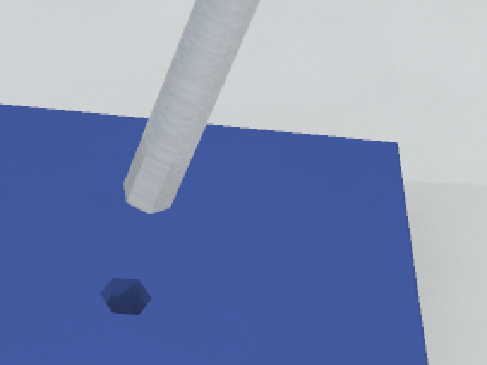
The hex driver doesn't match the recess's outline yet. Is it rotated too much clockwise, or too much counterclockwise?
It's rotated too much clockwise.
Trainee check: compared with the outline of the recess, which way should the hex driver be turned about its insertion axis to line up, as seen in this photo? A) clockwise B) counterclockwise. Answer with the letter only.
B
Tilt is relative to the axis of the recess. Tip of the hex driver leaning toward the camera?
Yes
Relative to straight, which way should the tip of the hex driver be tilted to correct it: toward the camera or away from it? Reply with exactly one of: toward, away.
away
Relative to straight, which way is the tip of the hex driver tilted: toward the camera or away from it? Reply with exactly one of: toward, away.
toward
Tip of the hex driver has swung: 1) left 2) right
1
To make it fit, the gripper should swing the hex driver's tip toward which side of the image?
Right
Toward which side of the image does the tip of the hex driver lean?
Left
